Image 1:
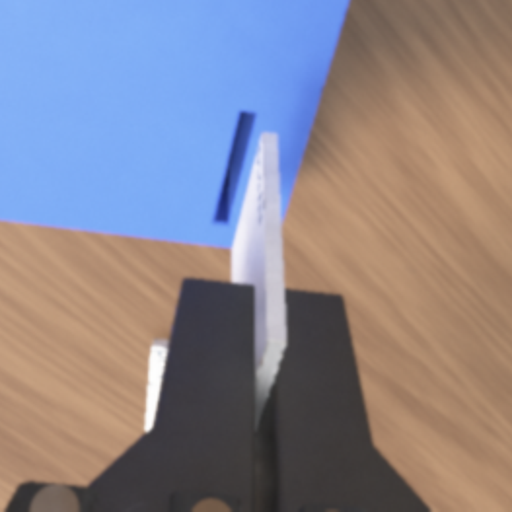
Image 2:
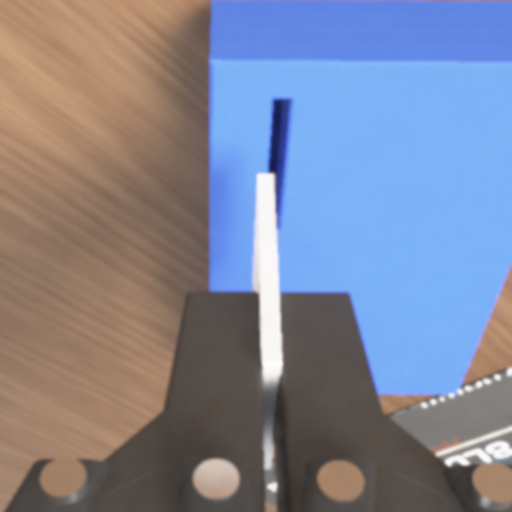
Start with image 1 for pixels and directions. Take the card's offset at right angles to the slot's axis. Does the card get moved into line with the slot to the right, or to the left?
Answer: left

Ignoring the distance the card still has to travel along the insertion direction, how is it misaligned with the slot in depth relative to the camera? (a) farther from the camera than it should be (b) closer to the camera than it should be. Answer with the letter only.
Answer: b

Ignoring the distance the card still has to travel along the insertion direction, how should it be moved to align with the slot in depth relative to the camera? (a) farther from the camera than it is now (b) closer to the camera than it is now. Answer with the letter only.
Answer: a

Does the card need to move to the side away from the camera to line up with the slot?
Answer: Yes
